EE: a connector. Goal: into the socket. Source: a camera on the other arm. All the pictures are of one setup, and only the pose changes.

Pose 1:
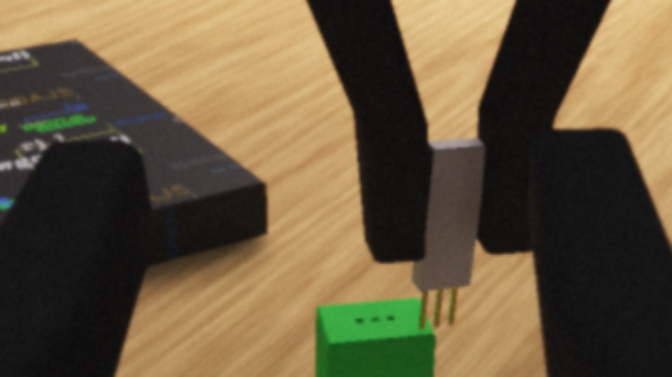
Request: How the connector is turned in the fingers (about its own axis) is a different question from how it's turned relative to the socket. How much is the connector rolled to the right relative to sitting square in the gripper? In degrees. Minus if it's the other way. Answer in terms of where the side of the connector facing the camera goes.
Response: 9
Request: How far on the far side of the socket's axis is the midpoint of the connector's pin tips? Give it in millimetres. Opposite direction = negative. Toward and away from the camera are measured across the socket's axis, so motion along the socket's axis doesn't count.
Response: -1.8
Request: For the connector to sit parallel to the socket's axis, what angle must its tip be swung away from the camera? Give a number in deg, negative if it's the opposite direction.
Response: 1
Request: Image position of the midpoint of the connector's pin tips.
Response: (436, 326)
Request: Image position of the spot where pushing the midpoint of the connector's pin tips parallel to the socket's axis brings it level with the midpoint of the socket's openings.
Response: (436, 327)

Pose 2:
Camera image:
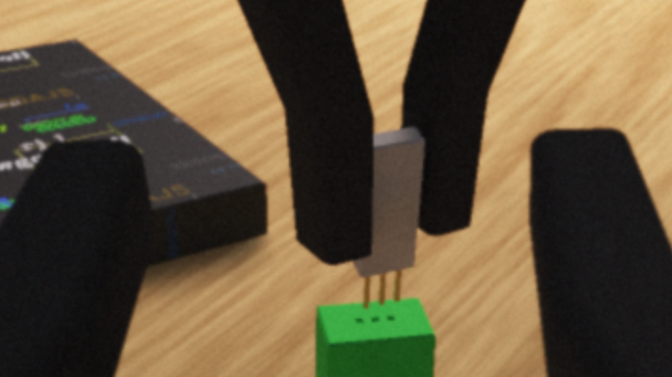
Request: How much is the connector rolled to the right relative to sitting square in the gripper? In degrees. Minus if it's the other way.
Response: -11
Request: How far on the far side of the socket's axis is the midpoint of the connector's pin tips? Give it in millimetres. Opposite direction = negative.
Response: -4.4
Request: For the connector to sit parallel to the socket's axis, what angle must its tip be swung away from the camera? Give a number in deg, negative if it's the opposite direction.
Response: -12
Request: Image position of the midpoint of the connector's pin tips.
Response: (381, 303)
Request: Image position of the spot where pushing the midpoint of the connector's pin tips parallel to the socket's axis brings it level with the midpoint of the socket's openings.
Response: (380, 334)

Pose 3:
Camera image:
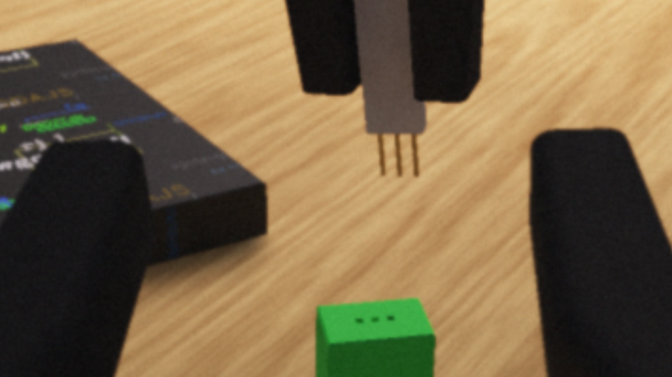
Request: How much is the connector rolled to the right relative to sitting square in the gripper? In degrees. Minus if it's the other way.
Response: 8
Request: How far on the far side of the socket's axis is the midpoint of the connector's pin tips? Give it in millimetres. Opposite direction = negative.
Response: -1.4
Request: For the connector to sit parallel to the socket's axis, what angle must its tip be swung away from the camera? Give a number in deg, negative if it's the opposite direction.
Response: -2
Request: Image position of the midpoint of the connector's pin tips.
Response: (400, 175)
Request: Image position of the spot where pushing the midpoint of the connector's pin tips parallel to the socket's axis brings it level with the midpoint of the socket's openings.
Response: (394, 324)

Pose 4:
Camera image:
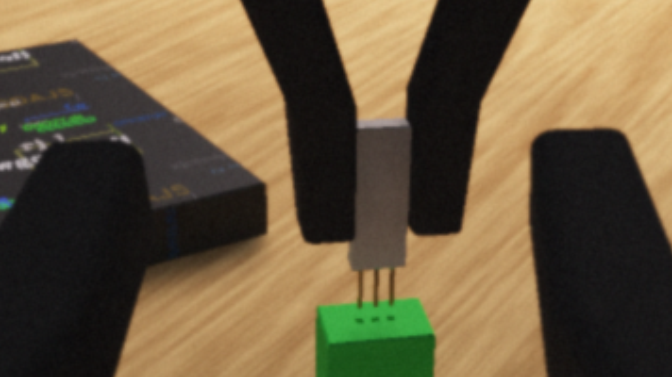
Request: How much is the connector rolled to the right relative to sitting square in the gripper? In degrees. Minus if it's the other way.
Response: 0
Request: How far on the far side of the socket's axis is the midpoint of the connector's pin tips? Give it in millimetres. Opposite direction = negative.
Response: 0.0
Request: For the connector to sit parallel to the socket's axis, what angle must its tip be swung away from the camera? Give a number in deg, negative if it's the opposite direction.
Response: 0
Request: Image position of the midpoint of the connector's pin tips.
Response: (375, 306)
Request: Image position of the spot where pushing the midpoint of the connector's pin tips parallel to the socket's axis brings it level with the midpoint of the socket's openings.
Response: (375, 319)
